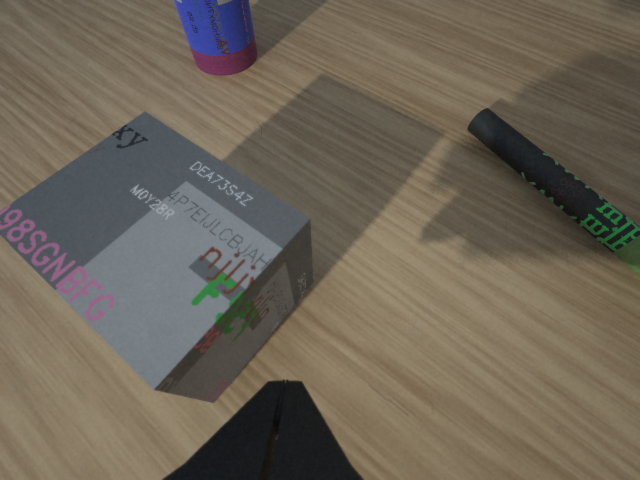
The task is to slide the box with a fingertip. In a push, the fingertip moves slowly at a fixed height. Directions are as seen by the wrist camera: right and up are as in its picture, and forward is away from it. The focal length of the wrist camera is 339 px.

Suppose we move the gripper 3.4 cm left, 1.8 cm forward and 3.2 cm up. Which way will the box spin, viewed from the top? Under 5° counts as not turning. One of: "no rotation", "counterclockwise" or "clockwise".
no rotation

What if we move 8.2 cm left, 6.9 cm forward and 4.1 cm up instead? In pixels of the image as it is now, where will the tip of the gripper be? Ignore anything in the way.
(131, 241)
